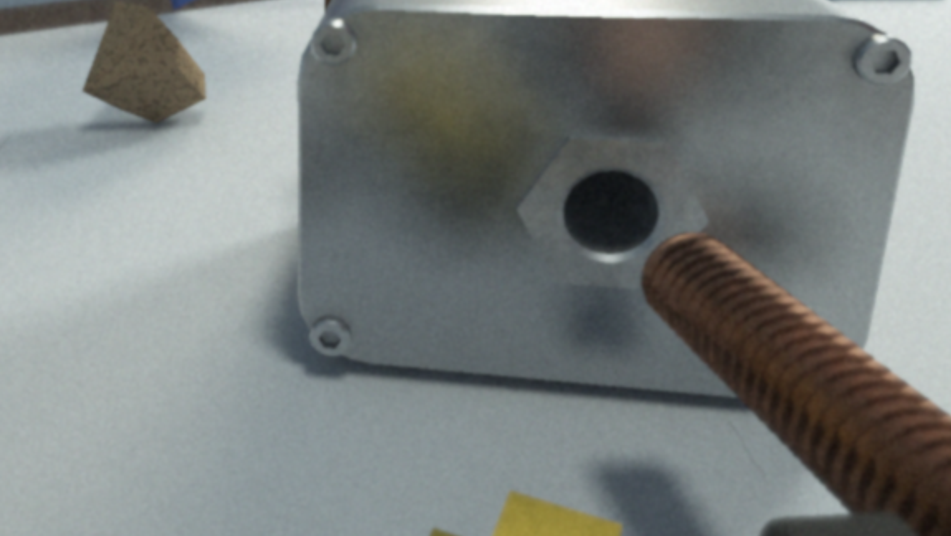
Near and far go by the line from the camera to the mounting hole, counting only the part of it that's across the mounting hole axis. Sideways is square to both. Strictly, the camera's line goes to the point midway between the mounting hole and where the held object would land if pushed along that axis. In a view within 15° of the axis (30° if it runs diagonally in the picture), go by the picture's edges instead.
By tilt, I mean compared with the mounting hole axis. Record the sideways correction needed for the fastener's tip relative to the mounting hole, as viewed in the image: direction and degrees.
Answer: Right, 13°
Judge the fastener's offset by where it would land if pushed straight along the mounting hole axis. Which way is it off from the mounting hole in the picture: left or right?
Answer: Right
